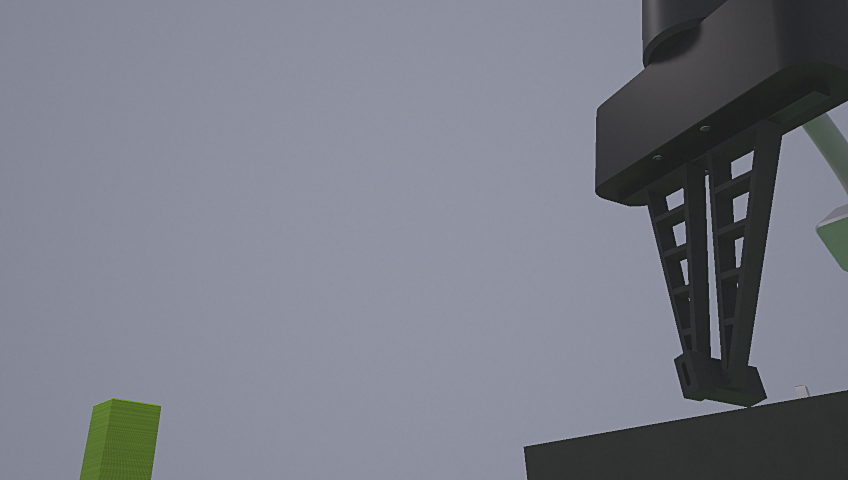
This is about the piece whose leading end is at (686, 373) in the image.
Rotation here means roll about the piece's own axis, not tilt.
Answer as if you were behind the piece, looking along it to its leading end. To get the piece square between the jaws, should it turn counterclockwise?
yes

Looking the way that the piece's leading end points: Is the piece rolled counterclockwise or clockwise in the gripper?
clockwise

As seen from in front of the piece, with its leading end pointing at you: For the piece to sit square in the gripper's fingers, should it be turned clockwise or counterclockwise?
clockwise

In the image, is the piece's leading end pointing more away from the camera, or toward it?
toward
